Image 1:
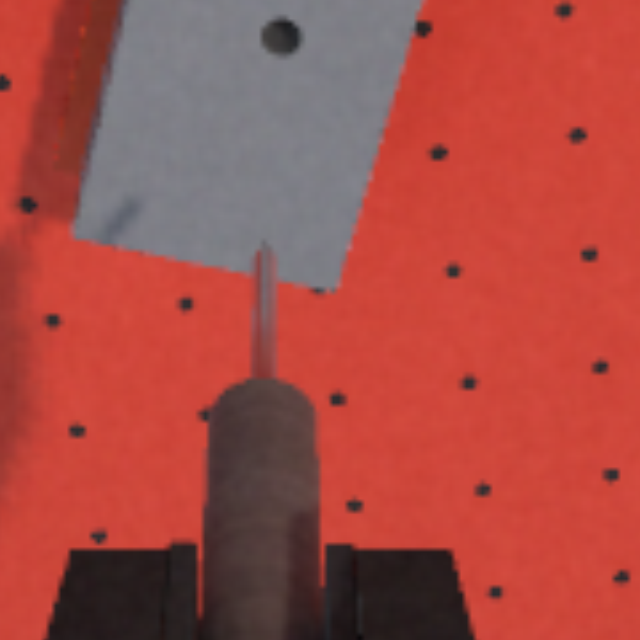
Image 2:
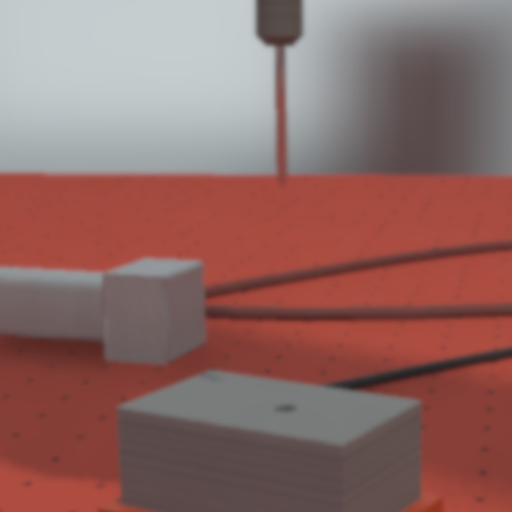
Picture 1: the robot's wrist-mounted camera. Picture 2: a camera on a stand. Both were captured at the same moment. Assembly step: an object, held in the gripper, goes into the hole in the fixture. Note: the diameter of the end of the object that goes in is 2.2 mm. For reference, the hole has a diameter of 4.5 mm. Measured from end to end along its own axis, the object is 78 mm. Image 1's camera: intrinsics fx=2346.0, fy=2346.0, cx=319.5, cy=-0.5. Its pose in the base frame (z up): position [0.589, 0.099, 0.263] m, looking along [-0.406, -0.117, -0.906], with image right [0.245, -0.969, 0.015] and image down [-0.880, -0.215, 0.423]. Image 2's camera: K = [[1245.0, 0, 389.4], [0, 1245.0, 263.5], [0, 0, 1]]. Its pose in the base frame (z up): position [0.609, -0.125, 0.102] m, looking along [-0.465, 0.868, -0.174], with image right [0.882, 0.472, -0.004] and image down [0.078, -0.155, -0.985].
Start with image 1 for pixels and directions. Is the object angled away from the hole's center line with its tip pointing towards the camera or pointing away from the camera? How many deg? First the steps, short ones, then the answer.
If it were straight, the object would be seen about 31° from end-on
It's seen about 31° from end-on
Its back end leans 31 - 31 = 0°
Answer: 0°
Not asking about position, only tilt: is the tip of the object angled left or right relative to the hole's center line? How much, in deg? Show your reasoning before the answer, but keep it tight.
Tip at (265, 242)
50 mm back along its center line: (261, 592)
If it were straight, that would be at (261, 592)
The difference has a component of 0.0 px left
At about 13.58 px/mm, that's 0.0 / 13.58 = 0.0 mm
Its back end leans asin(0.0 / 50) = 0° that way
Answer: 0°
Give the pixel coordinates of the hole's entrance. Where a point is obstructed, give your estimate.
(281, 37)
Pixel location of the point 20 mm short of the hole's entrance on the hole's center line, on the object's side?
(281, 123)
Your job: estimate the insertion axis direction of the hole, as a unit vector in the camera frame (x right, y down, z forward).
[-0.02, -0.42, 0.91]
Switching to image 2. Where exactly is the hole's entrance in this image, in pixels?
(285, 408)
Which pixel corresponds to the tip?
(282, 188)
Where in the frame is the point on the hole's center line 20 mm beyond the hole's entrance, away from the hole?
(283, 308)
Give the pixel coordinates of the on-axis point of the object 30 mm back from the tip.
(279, 28)
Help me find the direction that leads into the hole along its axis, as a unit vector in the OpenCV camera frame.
[0.00, 0.98, 0.17]
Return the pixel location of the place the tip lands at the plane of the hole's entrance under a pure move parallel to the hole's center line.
(286, 406)
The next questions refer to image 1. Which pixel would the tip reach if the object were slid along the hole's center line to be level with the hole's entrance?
(267, 39)
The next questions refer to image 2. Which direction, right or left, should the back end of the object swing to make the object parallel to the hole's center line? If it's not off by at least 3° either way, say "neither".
neither
